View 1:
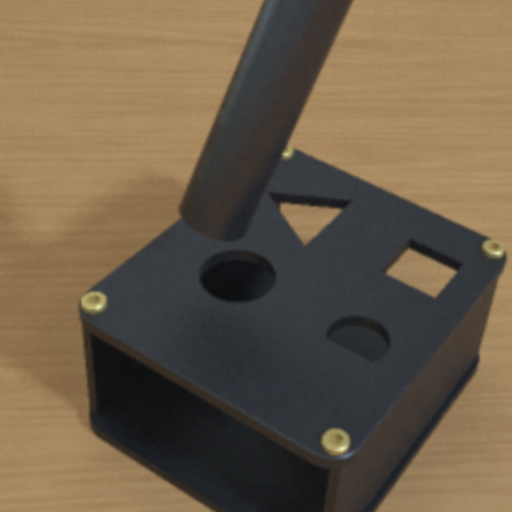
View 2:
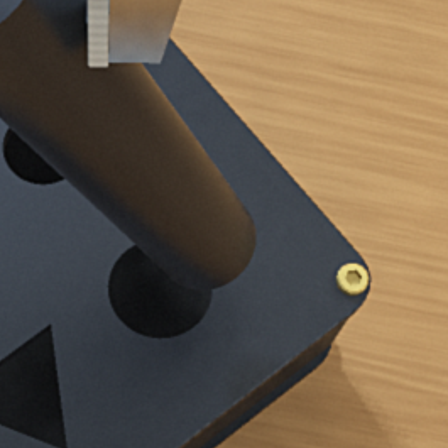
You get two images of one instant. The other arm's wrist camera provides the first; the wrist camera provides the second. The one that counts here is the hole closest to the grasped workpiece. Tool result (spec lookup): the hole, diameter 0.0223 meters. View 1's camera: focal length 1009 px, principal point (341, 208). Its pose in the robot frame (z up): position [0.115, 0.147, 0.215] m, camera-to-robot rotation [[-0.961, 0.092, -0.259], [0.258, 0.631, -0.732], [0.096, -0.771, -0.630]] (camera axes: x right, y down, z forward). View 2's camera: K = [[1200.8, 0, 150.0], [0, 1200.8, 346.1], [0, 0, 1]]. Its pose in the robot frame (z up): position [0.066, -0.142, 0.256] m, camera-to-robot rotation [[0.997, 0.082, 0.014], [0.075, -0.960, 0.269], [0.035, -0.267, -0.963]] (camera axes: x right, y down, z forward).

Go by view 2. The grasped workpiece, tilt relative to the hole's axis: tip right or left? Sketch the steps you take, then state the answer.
Tip at (206, 241)
50 mm back along its center line: (120, 143)
If it were straight, that would be at (232, 126)
The difference has a component of 107.7 px left
At about 6.49 px/mm, that's 107.7 / 6.49 = 16.6 mm
Its back end leans asin(16.6 / 50) = 19° that way, so its tip points right
So: right

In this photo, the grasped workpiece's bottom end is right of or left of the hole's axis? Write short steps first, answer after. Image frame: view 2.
Tip at (206, 241), hole at (160, 288)
Gap along the axis ≈ 24.4 mm
Pushed straight in, it lands at (197, 281)
Its miss has a component of 35.3 px right
Scale that way ≈ 4.7 px/mm
Offset = 35.3 / 4.7 = 7.5 mm
So: right

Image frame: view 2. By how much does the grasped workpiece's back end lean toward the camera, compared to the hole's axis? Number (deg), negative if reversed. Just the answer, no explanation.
6

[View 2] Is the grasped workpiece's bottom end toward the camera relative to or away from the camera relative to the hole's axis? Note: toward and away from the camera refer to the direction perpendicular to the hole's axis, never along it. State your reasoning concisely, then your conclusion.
View 2: tip at (206, 241), hole at (160, 288)
View 1: tip at (213, 218), hole at (237, 275)
Let g be the gap along the axis, d the offset away from view 2's camera, and s the offset to the right in view 2
s ≈ 7.5 mm
In view 2 it looks 10.2 mm out along the axis: 0.32 g + 0.95 d - 0.04 s = 10.2
In view 1 it looks 15.1 mm out along the axis: 0.73 g - 0.68 d - 0.07 s = 15.1
Solving: g = 24.1 mm, d = 2.9 mm
So: away
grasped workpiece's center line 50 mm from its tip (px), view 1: (283, 58)
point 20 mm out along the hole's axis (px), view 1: (239, 222)
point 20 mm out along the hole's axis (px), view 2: (164, 256)
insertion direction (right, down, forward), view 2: [-0.04, 0.27, 0.96]
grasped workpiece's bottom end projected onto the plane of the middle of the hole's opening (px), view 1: (212, 283)
